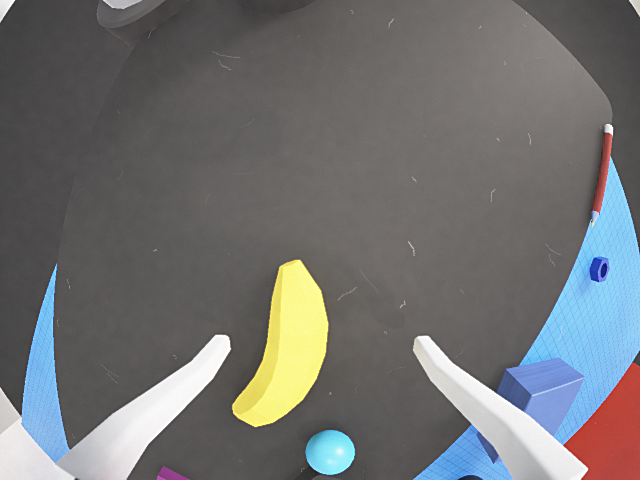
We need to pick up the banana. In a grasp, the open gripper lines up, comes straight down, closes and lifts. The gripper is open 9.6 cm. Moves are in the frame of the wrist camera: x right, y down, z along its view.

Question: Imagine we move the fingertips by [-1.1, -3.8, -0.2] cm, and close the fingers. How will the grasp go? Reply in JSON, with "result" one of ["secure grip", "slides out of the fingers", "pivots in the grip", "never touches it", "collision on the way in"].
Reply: {"result": "never touches it"}
